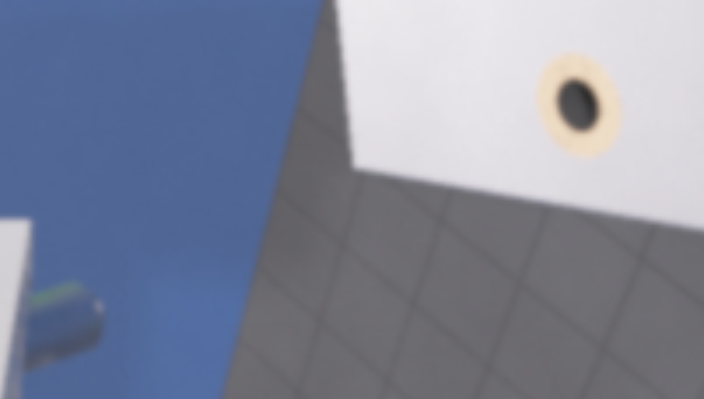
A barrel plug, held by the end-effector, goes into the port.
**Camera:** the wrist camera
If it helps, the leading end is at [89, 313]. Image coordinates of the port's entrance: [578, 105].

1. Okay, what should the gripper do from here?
Move the barrel plug 1.9 mm toward the top of the picture and 3.2 mm further from the camera. Then guide it straight in.
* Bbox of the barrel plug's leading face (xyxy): [74, 289, 103, 336]
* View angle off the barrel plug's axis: 58.3°
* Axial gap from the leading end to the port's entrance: 67.1 mm
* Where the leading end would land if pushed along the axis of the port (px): [606, 113]
